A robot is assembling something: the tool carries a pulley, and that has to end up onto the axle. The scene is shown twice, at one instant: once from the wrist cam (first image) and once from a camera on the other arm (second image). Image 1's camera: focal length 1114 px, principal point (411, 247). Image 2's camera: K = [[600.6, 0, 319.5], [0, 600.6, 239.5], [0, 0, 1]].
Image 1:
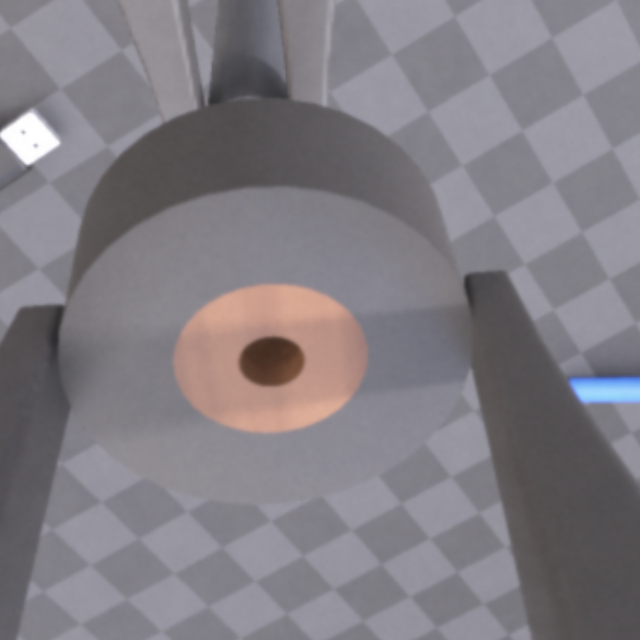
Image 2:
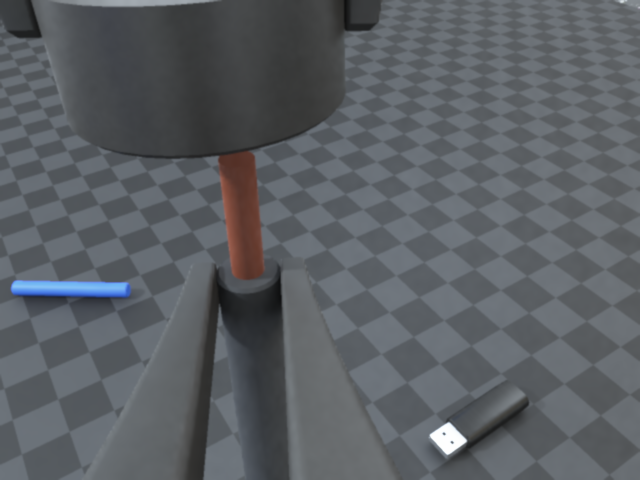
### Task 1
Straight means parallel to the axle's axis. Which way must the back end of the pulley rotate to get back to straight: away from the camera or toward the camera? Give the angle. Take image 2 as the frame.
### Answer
Toward the camera, 1.8°

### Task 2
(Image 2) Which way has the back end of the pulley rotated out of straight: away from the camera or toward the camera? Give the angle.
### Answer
Away from the camera, 1.8°

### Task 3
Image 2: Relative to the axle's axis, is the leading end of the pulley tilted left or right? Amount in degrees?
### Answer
Right, 1.5°

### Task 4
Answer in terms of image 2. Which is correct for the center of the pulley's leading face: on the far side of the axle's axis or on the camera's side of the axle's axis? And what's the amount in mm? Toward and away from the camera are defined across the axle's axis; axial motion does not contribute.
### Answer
Camera's side, 2.4 mm

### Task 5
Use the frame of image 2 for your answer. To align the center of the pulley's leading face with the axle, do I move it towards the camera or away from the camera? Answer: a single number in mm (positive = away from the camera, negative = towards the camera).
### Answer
2.4
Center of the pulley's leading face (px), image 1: (266, 257)
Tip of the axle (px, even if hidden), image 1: (246, 226)
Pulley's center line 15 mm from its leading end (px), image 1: (271, 345)
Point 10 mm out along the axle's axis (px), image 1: (244, 274)
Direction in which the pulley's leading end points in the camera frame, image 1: [-0.14, -0.56, 0.81]
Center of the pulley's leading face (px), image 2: (210, 100)
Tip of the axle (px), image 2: (236, 158)
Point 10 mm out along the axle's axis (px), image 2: (230, 98)
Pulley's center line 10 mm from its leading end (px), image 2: (199, 29)
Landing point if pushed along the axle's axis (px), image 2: (218, 167)
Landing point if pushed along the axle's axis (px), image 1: (266, 205)

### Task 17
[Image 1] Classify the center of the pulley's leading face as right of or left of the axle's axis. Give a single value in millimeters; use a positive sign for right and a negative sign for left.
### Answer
2.3

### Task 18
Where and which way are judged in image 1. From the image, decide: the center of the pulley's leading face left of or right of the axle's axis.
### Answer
Right

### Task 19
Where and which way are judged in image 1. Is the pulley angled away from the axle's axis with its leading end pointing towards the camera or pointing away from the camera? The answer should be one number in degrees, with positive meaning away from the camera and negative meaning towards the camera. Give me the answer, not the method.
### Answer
-1.4
